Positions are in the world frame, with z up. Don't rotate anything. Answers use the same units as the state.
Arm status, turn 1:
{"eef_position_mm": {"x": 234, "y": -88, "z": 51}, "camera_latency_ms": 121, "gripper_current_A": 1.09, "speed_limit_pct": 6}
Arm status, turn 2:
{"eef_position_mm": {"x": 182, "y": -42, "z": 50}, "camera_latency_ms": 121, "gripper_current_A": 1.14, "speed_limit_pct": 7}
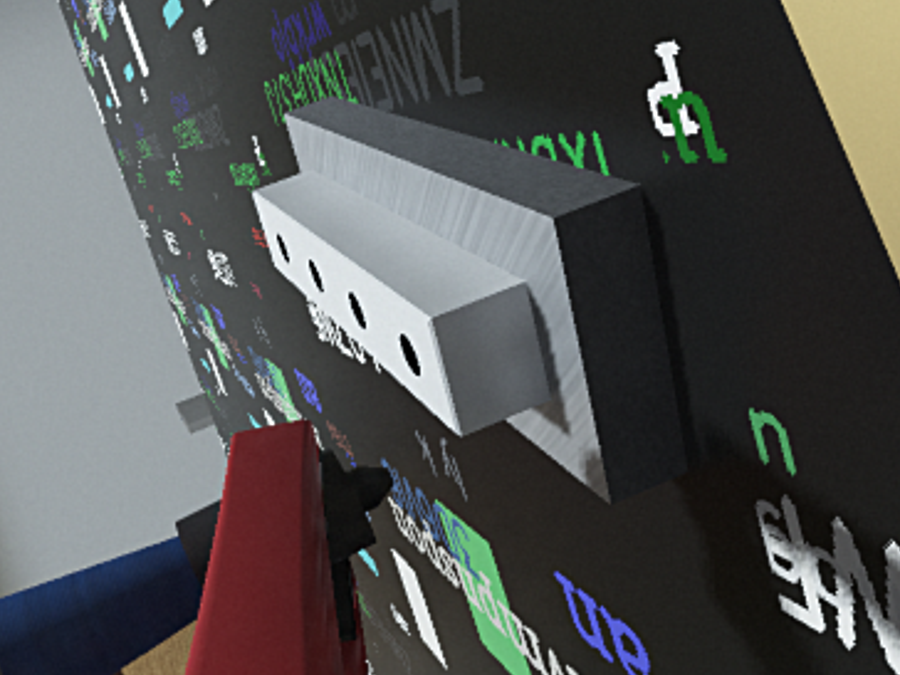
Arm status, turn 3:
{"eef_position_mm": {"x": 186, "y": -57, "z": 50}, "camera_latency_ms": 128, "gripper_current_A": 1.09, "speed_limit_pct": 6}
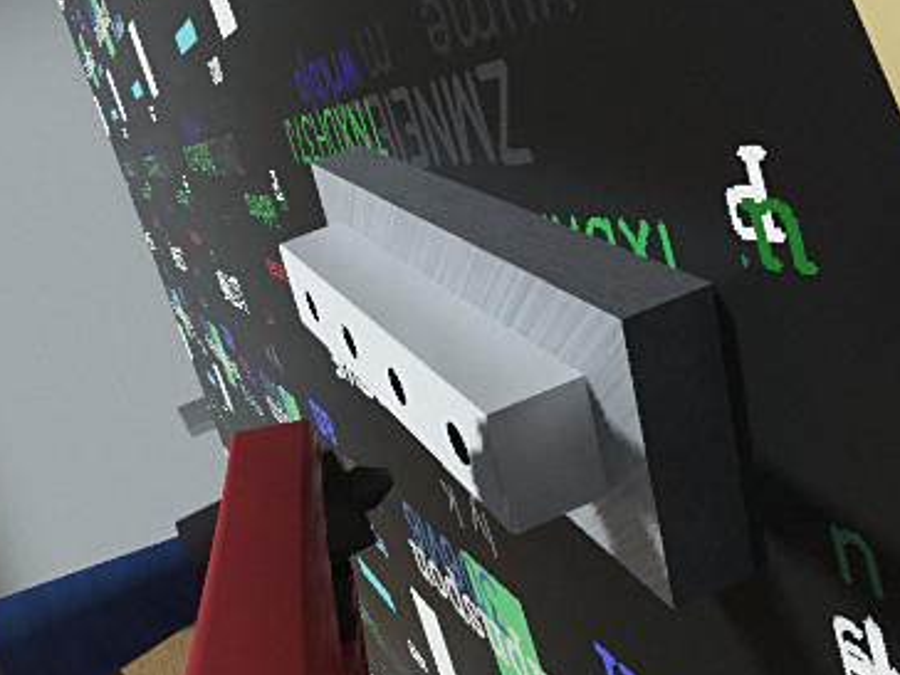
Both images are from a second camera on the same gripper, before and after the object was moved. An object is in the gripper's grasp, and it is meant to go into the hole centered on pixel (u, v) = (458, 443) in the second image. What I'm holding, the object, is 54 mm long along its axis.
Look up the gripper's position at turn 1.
{"x": 234, "y": -88, "z": 51}

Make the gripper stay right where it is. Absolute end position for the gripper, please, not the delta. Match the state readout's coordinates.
{"x": 186, "y": -57, "z": 50}
